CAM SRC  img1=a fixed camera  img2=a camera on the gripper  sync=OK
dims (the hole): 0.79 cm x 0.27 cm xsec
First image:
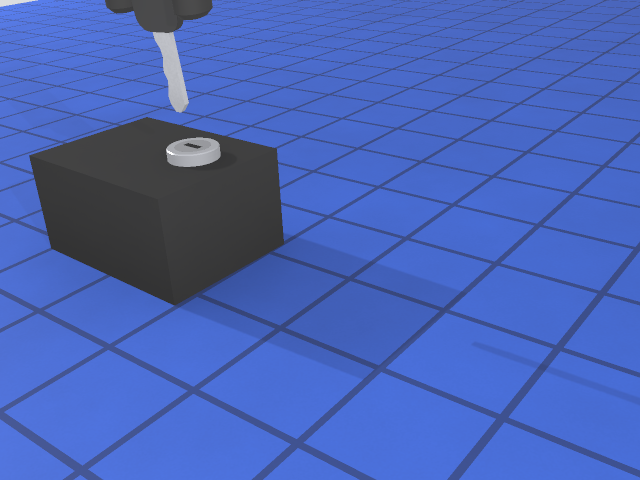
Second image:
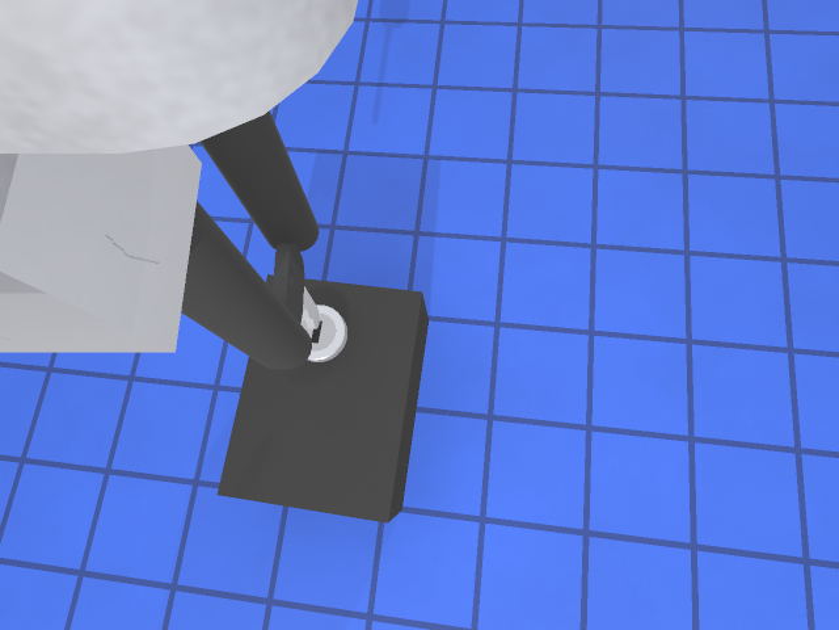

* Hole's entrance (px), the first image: x=192, y=145
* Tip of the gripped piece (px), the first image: x=180, y=111
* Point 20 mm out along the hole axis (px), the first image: x=185, y=91
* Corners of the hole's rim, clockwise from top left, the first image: x=182, y=145, x=188, y=143, x=202, y=146, x=197, y=148
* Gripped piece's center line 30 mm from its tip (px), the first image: x=161, y=26
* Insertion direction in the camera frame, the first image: [0.05, 0.89, 0.45]
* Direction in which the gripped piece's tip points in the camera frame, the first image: [0.12, 0.84, 0.53]
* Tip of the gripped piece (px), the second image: x=315, y=322
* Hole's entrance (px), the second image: x=316, y=331
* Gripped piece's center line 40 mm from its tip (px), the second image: x=287, y=282
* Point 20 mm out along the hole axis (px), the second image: x=298, y=316
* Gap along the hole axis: 14.0 mm
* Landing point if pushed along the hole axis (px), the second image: x=326, y=332
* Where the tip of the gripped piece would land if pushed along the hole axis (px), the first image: x=185, y=148
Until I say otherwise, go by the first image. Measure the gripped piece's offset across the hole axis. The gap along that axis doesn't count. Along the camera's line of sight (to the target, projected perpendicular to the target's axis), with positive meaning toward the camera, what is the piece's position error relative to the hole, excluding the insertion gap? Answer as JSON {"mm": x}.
{"mm": 2.4}
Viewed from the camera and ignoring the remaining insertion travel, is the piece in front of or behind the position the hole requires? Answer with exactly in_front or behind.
in_front
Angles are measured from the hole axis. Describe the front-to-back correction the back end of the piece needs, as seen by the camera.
Leaning away from the camera
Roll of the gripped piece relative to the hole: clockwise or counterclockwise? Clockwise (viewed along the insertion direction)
Counterclockwise
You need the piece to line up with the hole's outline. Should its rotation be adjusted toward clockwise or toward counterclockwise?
It should be adjusted toward clockwise.
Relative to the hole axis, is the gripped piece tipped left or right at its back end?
Left
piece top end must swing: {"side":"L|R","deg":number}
{"side":"R","deg":5}
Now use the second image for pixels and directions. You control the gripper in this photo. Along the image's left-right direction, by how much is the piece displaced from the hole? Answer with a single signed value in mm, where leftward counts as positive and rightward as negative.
-3.5 mm
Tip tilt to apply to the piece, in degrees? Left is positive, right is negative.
-6°
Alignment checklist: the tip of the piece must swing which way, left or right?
right
